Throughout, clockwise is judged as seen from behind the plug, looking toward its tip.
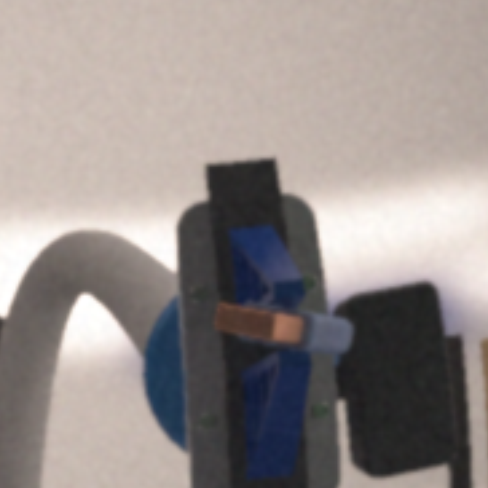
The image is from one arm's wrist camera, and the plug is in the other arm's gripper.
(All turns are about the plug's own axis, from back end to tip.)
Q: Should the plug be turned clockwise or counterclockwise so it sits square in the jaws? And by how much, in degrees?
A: clockwise, 18°
